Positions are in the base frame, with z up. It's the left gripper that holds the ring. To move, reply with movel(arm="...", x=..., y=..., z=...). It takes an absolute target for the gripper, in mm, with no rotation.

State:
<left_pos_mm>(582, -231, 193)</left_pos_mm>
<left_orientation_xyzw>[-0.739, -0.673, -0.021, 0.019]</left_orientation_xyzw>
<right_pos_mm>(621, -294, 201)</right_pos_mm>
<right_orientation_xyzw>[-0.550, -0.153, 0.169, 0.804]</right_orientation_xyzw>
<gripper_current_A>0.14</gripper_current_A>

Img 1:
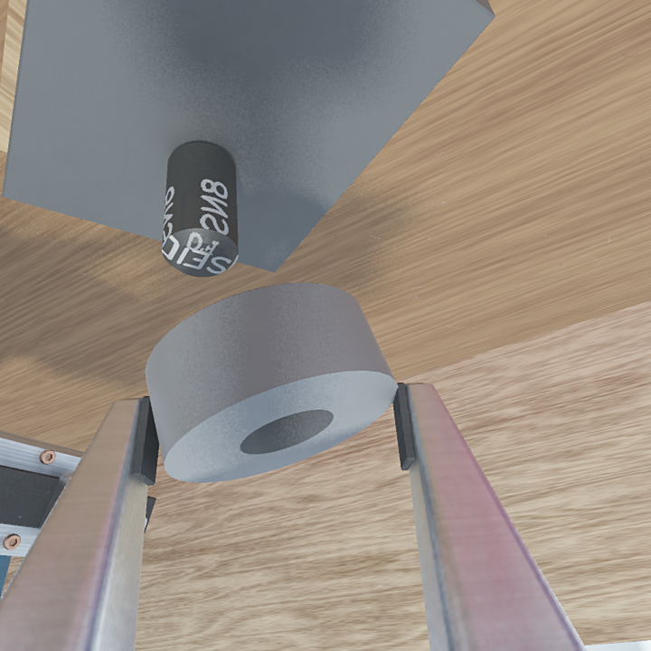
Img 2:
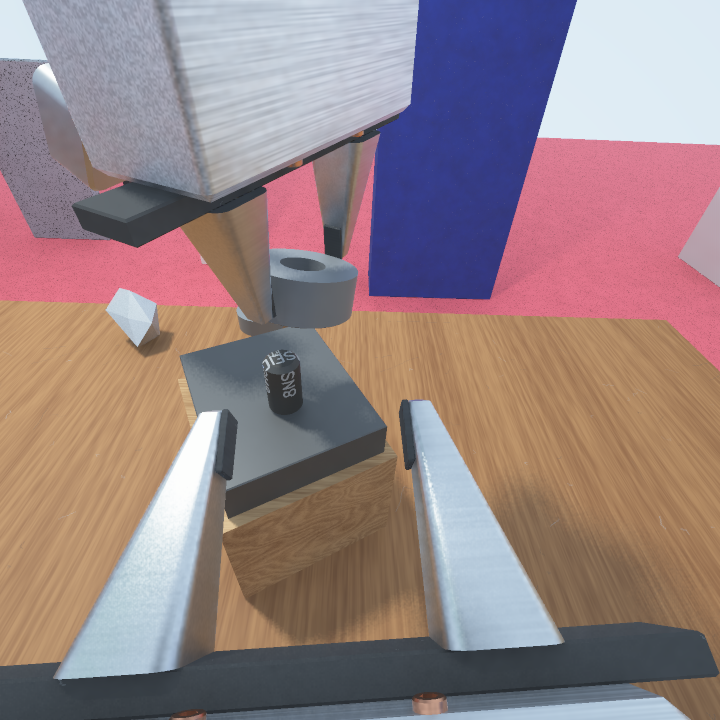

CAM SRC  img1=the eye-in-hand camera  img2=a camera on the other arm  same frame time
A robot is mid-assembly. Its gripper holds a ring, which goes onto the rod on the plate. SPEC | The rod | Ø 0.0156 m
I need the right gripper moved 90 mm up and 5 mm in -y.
movel(arm="right", x=621, y=-299, z=291)
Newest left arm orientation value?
[-0.739, -0.673, -0.021, 0.019]
